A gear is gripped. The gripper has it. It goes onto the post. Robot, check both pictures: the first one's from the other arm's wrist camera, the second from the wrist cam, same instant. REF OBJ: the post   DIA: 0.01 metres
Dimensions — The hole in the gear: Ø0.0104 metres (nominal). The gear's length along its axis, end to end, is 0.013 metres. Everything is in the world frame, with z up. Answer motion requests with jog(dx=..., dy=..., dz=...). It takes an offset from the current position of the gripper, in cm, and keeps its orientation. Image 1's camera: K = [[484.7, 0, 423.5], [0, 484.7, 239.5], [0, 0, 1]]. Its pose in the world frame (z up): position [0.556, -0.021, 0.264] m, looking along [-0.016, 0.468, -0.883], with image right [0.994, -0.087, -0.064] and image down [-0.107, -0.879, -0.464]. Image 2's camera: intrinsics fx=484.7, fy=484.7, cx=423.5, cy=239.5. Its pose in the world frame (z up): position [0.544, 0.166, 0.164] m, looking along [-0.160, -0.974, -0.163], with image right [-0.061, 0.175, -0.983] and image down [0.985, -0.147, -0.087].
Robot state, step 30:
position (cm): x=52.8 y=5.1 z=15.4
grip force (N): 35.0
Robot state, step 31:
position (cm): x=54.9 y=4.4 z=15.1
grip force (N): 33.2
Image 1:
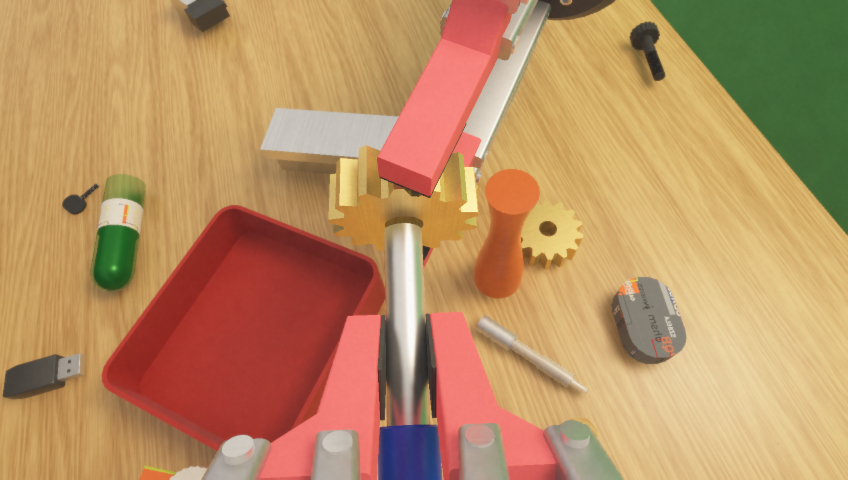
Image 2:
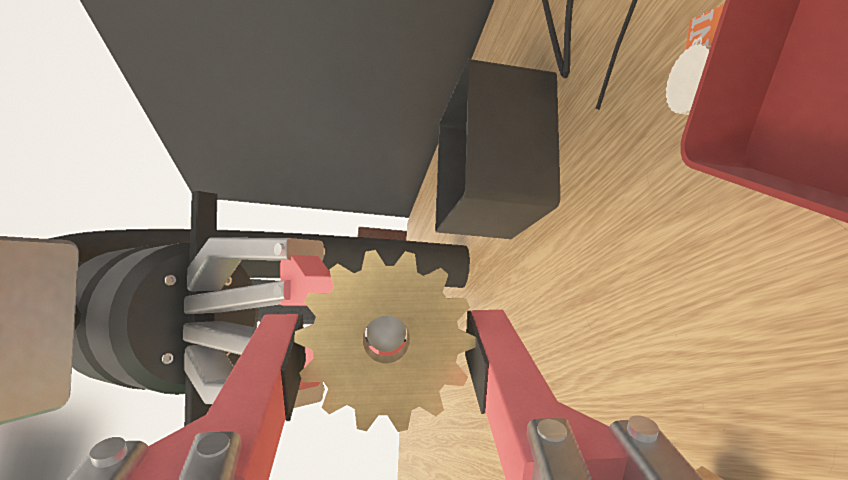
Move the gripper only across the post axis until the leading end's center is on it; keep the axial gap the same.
jog(dx=0.0, dy=0.0, dz=0.0)
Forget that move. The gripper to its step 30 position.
jog(dx=-2.1, dy=0.7, dz=0.3)
